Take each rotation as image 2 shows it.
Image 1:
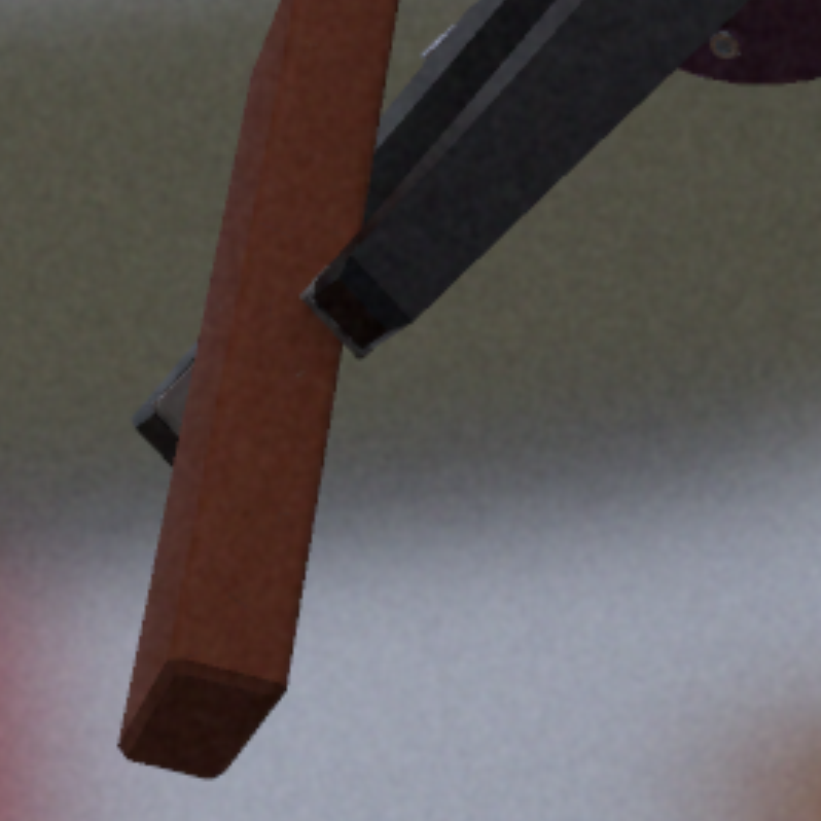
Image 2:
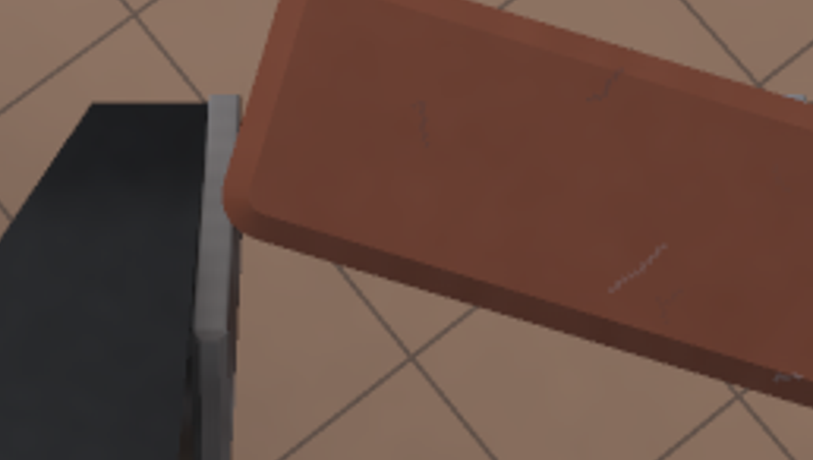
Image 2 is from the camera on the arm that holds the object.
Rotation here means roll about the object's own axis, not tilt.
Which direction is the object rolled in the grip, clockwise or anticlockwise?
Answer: clockwise
